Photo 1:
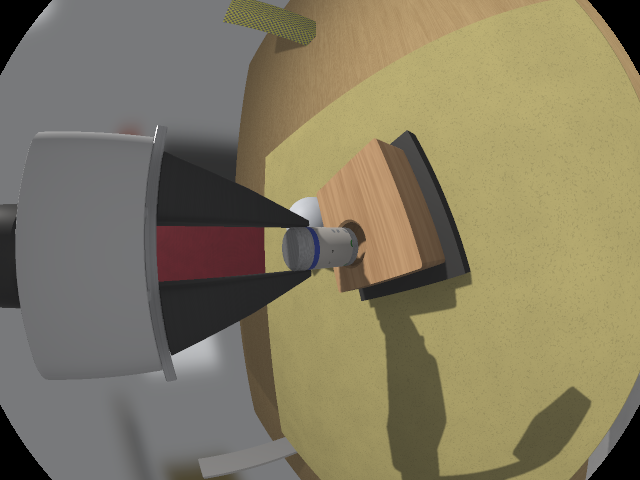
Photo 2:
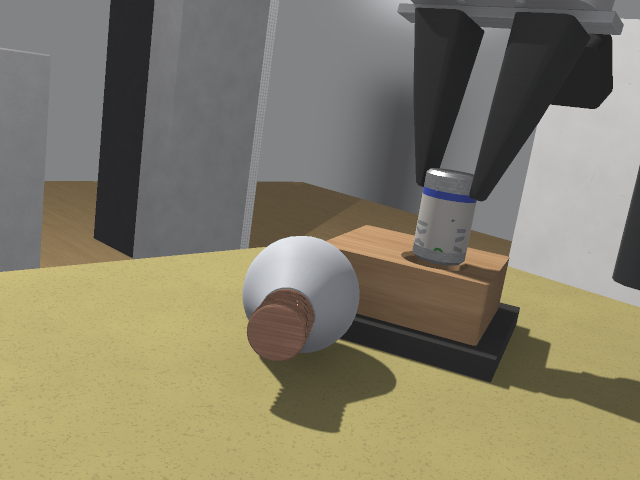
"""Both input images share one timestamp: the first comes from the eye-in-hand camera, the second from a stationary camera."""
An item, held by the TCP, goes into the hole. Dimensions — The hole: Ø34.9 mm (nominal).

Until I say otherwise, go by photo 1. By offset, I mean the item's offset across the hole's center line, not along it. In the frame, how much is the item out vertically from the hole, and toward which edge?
1.9 mm, toward the bottom edge

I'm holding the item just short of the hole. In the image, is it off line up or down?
down

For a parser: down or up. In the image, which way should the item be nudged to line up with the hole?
up
